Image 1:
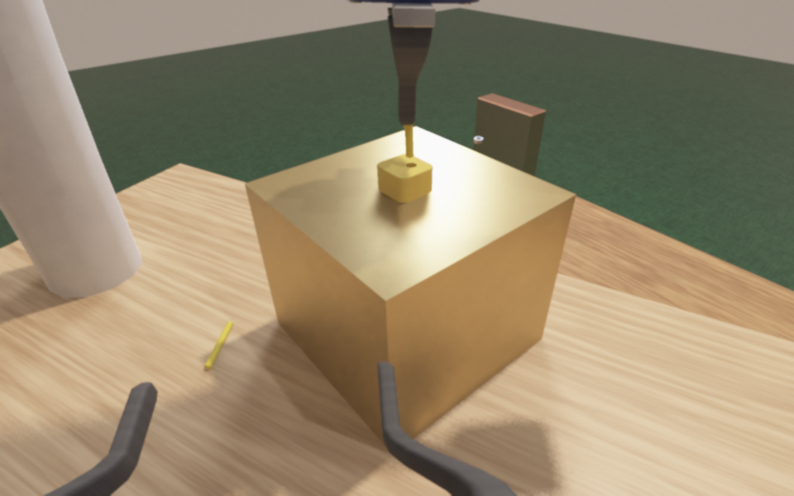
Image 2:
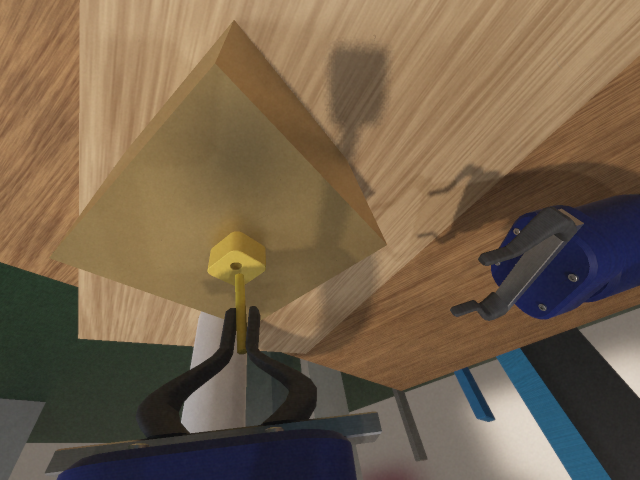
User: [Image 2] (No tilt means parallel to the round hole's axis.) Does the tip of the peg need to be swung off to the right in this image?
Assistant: Yes.
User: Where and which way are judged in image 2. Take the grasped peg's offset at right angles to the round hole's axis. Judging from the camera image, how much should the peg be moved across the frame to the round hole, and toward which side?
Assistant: 1.8 mm toward the left
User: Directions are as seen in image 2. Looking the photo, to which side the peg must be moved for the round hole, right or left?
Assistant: Left
